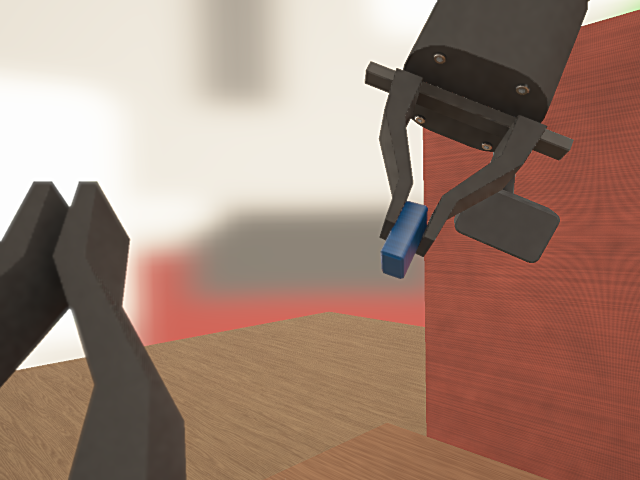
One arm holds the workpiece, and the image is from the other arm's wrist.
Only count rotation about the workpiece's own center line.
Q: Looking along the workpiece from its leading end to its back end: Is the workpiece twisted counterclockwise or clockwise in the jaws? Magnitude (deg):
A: counterclockwise, 14°

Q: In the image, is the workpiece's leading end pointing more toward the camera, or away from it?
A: toward

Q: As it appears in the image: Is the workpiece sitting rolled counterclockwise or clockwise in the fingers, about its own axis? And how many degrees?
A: counterclockwise, 14°

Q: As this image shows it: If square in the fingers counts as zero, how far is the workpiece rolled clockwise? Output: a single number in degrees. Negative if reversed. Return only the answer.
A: -14

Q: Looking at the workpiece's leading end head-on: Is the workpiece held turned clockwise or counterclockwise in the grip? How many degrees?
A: counterclockwise, 14°
